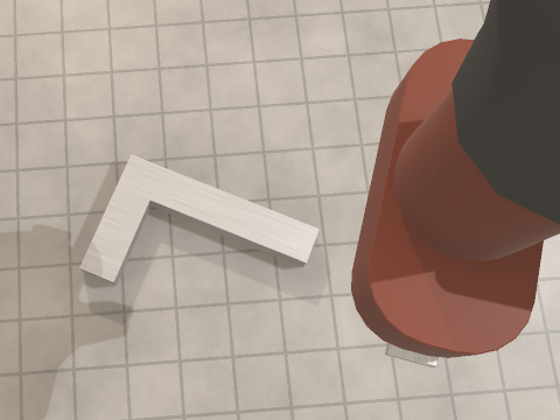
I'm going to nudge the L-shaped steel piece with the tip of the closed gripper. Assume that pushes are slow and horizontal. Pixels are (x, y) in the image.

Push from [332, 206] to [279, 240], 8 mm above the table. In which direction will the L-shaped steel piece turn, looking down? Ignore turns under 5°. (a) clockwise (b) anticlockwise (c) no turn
a
